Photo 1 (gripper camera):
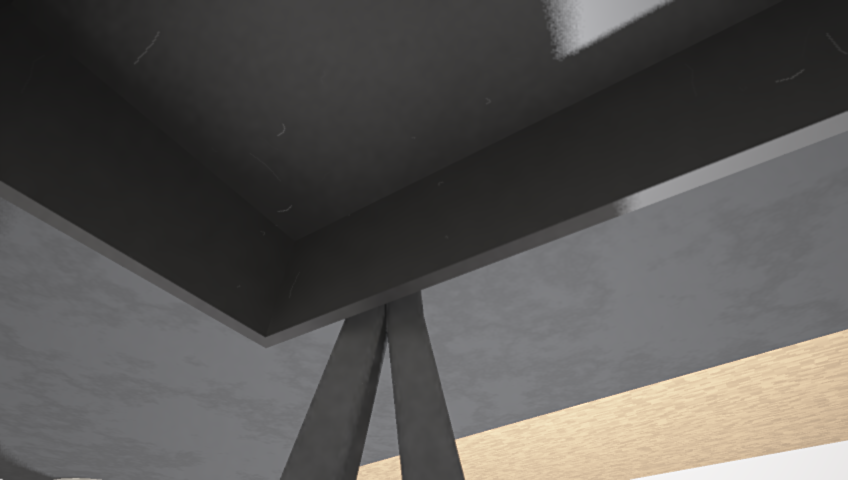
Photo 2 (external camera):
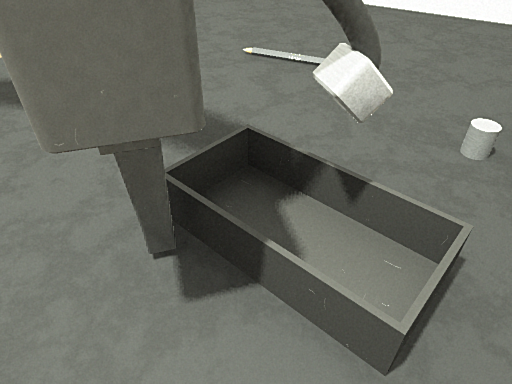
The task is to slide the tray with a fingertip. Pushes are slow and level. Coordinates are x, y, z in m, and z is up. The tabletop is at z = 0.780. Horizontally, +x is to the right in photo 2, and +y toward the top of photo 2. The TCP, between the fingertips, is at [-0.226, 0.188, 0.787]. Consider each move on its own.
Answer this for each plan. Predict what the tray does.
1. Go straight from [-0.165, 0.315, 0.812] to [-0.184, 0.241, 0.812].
It slides, and turns counterclockwise by about 20° (seen from above).
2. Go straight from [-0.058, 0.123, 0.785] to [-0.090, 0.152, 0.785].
It slides along with almost no turn.
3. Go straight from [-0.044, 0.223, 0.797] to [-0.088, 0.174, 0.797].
It slides, and turns clockwise by about 20° (seen from above).
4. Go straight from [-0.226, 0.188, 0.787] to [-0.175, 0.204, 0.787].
It slides, and turns clockwise by about 20° (seen from above).
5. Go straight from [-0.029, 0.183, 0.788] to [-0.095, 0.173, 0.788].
It slides, and turns clockwise by about 15° (seen from above).
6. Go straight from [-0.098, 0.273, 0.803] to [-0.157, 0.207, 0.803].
It slides, and turns counterclockwise by about 25° (seen from above).
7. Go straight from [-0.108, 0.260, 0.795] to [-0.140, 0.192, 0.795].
It slides along with almost no turn.
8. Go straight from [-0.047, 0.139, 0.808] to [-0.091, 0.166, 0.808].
It slides along with almost no turn.
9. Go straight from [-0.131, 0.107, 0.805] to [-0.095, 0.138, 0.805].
It slides, and turns counterclockwise by about 20° (seen from above).
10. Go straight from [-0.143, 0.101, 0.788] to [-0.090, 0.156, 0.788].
It slides, and turns counterclockwise by about 30° (seen from above).
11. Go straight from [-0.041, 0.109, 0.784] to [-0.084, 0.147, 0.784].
It slides along with almost no turn.
